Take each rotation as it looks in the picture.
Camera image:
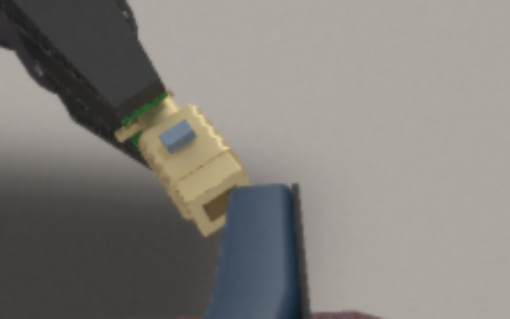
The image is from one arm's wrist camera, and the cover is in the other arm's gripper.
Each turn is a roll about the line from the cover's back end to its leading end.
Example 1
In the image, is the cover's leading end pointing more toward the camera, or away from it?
Toward

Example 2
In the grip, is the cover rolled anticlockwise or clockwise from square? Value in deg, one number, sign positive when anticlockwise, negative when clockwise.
0
